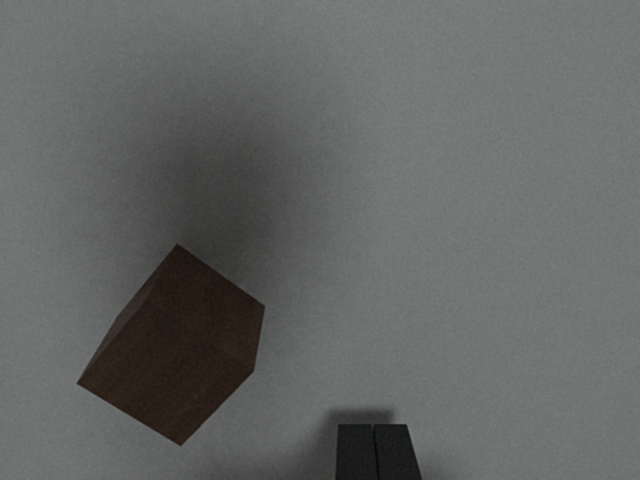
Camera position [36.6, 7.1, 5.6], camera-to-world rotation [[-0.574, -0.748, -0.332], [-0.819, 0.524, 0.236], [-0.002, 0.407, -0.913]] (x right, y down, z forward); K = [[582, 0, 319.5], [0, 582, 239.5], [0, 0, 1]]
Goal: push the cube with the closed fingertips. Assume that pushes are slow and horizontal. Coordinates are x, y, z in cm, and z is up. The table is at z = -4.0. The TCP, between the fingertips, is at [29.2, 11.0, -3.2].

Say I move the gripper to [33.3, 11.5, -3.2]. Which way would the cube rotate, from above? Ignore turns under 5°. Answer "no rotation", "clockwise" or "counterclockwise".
counterclockwise
